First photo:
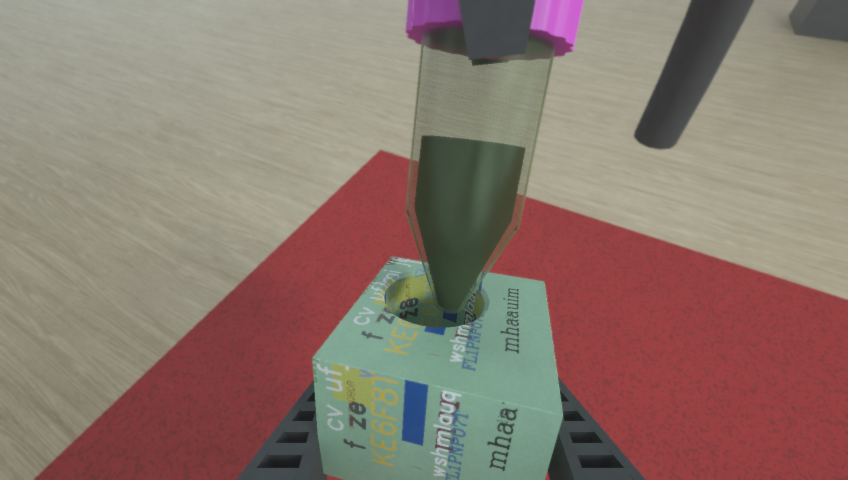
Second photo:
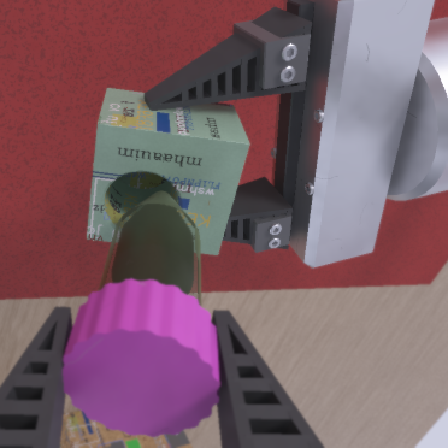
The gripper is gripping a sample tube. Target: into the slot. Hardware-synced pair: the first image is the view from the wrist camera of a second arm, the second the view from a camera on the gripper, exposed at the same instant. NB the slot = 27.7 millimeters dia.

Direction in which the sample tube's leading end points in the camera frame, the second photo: [0.12, -0.45, 0.89]

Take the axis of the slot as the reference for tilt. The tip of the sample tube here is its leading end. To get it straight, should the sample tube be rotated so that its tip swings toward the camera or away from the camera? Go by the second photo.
Toward the camera

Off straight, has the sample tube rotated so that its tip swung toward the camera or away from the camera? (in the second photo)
Away from the camera
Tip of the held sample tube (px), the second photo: [161, 199]
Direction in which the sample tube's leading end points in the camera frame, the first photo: [-0.11, 0.94, 0.31]
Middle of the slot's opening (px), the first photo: [434, 294]
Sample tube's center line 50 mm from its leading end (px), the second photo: [148, 302]

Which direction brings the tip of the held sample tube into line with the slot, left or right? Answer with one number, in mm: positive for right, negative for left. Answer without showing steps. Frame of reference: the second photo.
-7

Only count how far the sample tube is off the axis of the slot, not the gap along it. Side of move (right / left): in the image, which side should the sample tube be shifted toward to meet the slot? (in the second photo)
Left
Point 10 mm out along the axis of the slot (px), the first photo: [437, 261]

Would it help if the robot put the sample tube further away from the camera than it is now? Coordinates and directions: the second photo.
Yes

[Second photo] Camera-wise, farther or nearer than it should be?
Nearer
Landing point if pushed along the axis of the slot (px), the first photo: [448, 310]

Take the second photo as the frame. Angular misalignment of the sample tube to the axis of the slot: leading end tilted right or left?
Right

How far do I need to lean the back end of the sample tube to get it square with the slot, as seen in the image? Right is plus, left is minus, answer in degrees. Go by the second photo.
5°
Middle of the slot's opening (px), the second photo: [141, 205]

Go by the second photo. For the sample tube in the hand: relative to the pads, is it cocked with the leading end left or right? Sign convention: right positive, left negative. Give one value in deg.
+7
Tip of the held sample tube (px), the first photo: [448, 306]
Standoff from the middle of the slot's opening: 1 mm
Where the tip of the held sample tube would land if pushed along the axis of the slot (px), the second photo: [161, 197]

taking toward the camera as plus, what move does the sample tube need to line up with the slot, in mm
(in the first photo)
-7 mm

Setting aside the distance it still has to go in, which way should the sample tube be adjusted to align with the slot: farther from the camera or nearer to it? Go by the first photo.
Farther
